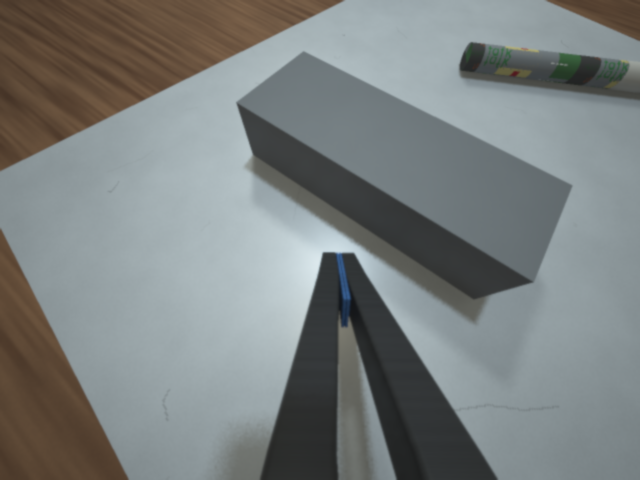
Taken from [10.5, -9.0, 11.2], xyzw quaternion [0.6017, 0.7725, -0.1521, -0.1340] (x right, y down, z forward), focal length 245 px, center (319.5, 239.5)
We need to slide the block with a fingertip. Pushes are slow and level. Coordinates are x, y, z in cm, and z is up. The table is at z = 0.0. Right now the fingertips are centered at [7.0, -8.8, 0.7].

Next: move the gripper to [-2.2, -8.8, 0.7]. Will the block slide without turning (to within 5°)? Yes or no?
No

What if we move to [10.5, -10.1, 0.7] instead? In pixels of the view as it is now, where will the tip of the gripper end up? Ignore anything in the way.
[288, 338]
